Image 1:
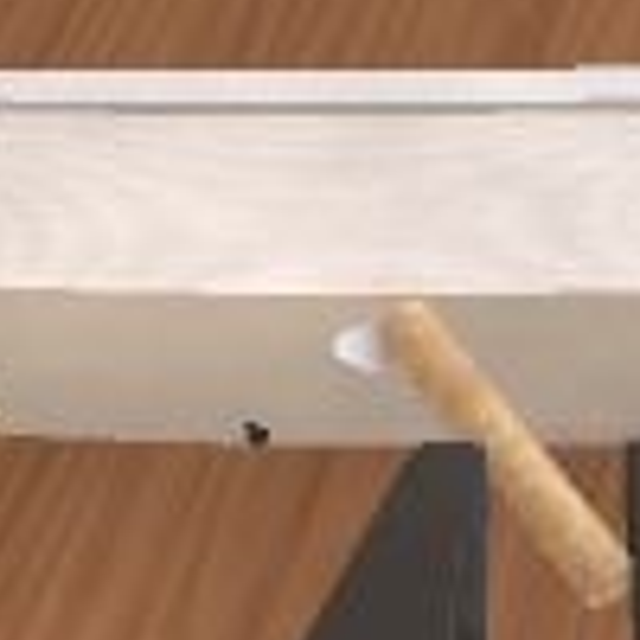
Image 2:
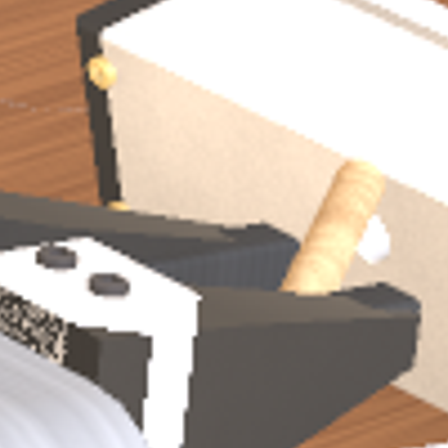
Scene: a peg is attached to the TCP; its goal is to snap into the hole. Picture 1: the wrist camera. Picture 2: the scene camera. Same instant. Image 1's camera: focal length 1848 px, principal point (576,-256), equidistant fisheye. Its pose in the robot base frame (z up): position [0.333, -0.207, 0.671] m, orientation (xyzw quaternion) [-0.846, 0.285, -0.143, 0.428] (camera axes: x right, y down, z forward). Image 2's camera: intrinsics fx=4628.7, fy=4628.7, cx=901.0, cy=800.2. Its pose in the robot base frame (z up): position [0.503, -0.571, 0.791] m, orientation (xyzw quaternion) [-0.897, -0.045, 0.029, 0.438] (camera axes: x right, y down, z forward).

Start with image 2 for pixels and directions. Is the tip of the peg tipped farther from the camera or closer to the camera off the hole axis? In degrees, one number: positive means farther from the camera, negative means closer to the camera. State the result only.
27

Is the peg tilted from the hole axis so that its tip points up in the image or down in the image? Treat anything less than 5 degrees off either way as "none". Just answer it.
Up

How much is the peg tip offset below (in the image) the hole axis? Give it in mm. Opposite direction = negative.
-5.8

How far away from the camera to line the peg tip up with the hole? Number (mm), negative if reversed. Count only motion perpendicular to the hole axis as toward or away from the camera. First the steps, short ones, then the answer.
Image 2: tip at (360,181), hole at (367,234)
Image 1: tip at (402,321), hole at (367,348)
Let g be the gap along the axis, d the offset away from image 2's camera, and s the offset downward in image 2
s ≈ -5.8 mm
In image 2 it looks -2.3 mm out along the axis: 0.83 g + 0.55 d = -2.3
In image 1 it looks 3.4 mm across the axis (right is positive): -0.72 d + 0.7 s = 3.4
Solving: g = 4.1 mm, d = -10.4 mm
So: 10.4

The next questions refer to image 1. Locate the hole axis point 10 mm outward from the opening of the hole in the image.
(363,424)

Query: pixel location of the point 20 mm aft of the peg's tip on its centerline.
(509,458)

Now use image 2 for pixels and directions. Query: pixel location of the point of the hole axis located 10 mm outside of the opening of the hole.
(305,267)

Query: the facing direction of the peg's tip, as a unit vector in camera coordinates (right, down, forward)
[0.15, -0.61, 0.78]

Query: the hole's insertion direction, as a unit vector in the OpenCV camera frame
[0.67, -0.46, 0.58]

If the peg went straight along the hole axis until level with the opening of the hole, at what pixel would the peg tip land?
(386,167)

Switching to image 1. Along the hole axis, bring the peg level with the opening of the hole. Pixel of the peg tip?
(404,288)

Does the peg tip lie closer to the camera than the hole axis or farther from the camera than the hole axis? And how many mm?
11.4 mm closer

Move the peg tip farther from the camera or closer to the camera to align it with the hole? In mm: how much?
11.4 mm farther

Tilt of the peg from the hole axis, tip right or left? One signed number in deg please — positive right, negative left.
-33
